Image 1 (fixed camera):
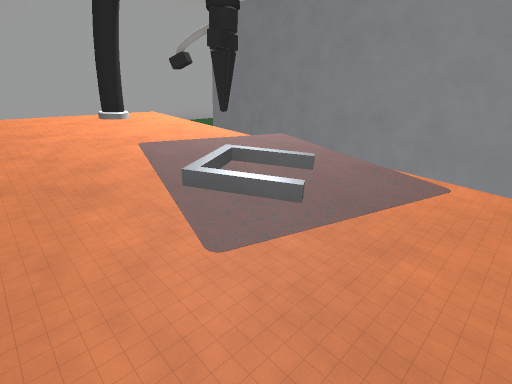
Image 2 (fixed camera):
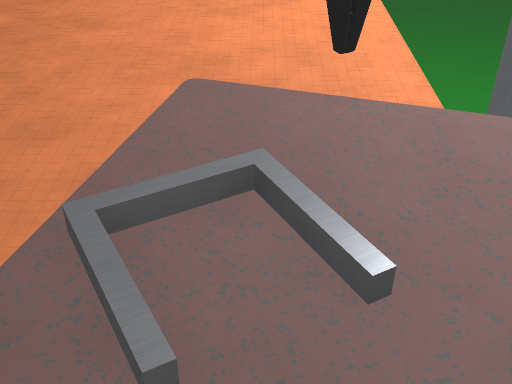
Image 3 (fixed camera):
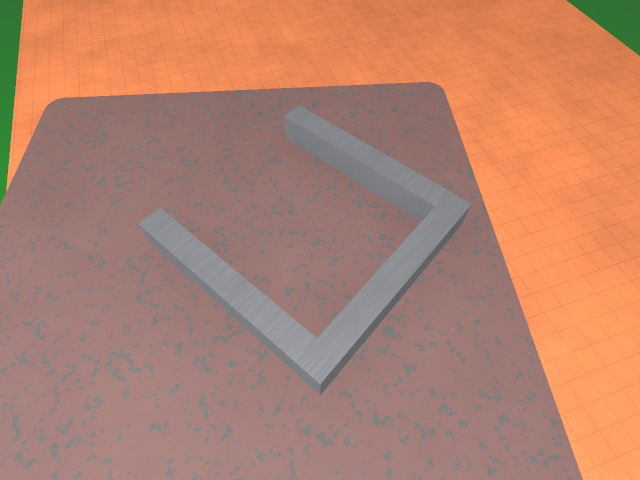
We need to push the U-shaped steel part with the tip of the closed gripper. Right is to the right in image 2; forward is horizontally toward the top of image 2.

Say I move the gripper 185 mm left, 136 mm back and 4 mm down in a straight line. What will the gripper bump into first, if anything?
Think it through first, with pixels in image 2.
Path of the gripper's tip: [344, 51] to [112, 123]
Height above the table: 69 mm to 65 mm
Nothing is in the way.
Answer: Nothing
